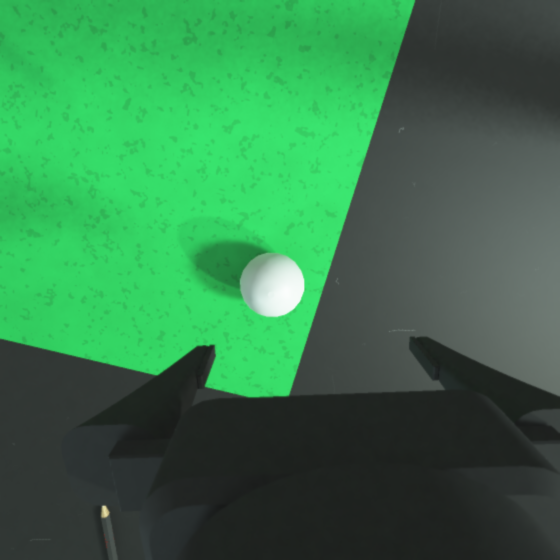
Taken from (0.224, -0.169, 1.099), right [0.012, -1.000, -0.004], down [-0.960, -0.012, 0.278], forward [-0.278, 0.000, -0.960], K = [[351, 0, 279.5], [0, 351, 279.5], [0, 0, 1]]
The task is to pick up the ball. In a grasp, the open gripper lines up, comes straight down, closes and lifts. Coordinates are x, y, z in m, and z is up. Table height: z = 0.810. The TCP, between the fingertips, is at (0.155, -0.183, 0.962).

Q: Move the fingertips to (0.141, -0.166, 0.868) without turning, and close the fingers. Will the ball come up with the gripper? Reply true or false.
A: false
